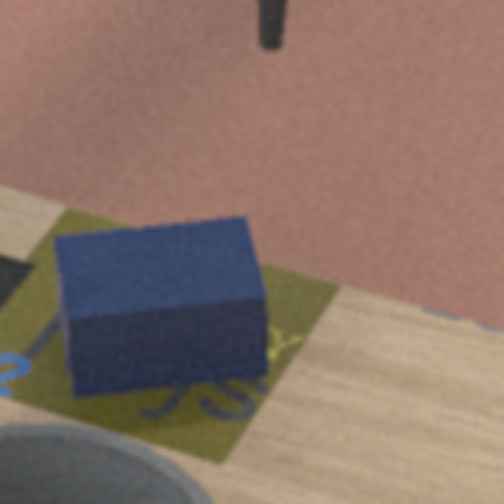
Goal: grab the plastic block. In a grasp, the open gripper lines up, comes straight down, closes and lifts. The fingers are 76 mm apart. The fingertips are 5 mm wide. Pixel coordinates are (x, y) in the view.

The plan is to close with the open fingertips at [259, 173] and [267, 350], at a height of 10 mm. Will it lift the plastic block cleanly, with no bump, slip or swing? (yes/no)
no
